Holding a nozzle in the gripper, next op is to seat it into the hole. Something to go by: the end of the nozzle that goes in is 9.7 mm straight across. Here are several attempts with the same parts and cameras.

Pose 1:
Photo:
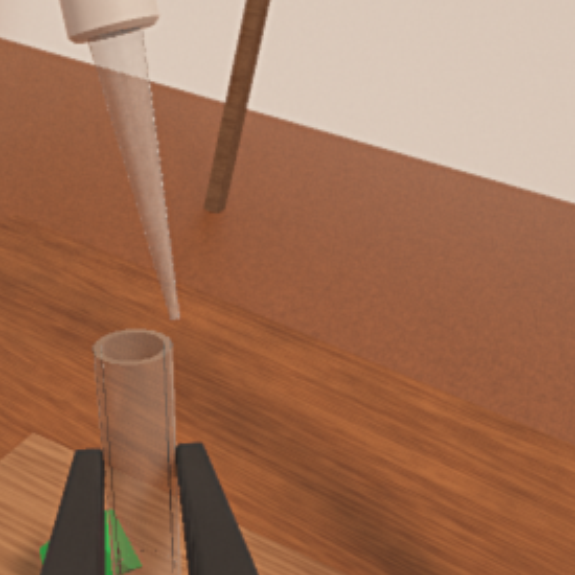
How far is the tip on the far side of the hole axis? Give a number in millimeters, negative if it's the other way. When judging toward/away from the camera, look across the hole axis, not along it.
10
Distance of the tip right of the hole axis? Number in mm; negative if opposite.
8
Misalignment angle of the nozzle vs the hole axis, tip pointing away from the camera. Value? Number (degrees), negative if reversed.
-9
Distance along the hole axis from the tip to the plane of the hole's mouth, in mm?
1 mm

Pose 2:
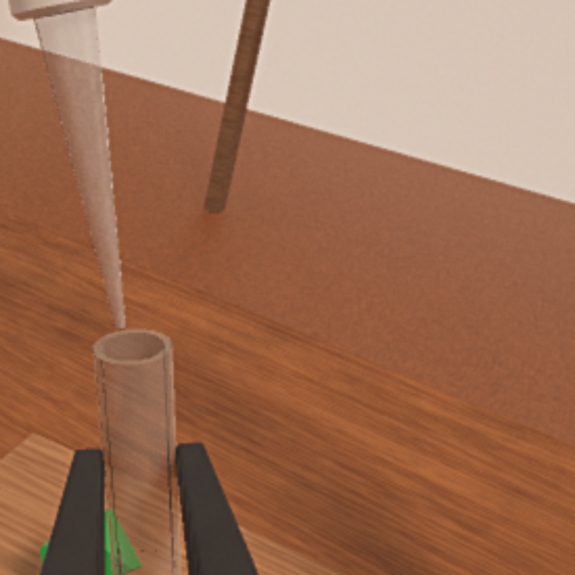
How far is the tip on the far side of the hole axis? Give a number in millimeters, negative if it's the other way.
-2
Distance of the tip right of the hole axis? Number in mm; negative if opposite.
-2
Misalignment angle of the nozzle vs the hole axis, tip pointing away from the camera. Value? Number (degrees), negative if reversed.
-5
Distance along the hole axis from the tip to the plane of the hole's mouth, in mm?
5 mm

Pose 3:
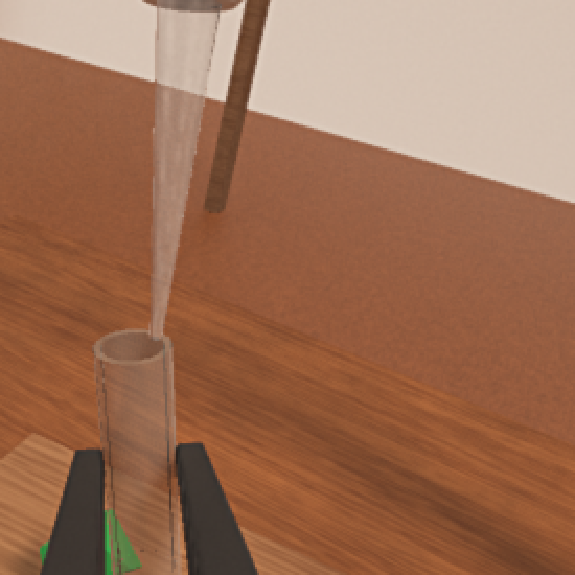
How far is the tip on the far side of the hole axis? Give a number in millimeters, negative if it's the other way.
-11
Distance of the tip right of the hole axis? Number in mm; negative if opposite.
4
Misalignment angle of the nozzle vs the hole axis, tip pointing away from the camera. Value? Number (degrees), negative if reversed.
-14
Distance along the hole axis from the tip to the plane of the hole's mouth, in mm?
7 mm

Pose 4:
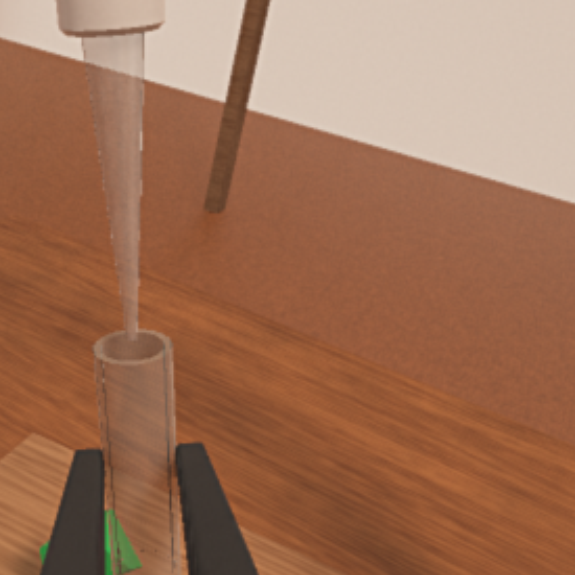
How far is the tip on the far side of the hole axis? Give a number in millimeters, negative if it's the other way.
0
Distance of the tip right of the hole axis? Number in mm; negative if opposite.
0
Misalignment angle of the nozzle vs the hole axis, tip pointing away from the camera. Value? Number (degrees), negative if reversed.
0
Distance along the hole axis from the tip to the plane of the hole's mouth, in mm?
2 mm

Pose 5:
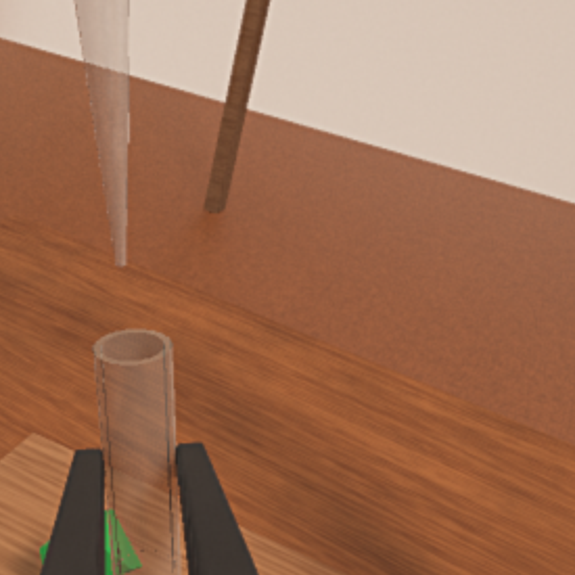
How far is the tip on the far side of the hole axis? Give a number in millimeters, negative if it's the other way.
-1
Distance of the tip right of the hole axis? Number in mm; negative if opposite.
-1
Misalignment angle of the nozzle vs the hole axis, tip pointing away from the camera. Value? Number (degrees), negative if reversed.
1
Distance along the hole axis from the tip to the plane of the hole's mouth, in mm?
16 mm

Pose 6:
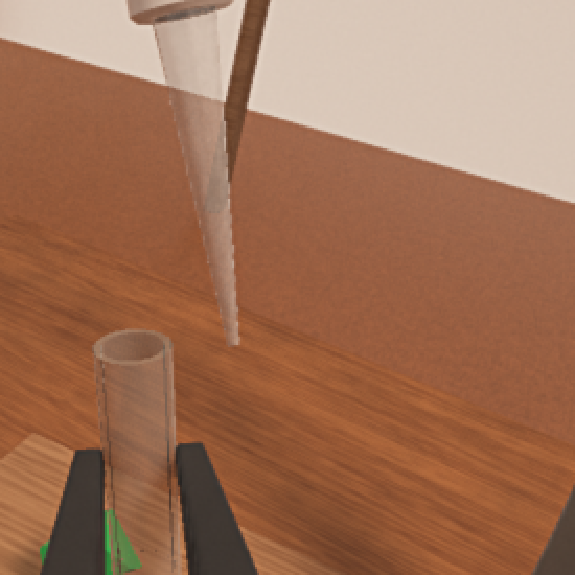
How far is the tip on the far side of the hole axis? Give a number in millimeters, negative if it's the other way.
-10
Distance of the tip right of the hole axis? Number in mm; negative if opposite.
17
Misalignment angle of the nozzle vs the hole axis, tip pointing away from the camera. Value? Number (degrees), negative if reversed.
-10
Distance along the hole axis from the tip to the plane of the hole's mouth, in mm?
4 mm

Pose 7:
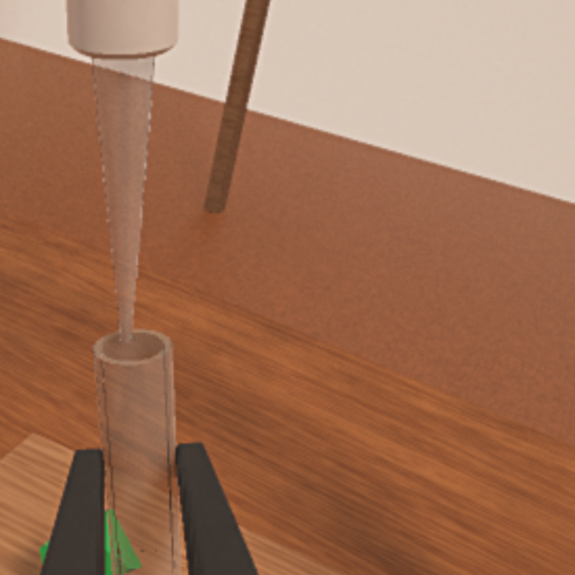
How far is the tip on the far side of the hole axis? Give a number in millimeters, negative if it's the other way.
2
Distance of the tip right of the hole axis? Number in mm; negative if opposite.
-1
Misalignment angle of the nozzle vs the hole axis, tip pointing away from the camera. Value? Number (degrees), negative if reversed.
8
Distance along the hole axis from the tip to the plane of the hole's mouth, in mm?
0 mm

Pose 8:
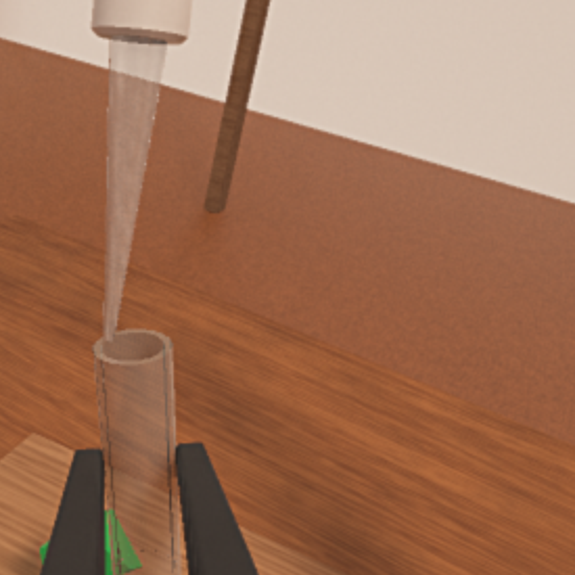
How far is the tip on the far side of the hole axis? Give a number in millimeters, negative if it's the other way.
3
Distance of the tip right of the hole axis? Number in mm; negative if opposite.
-4
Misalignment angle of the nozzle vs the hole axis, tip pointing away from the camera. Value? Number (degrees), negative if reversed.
-10
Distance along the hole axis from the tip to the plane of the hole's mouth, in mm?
0 mm
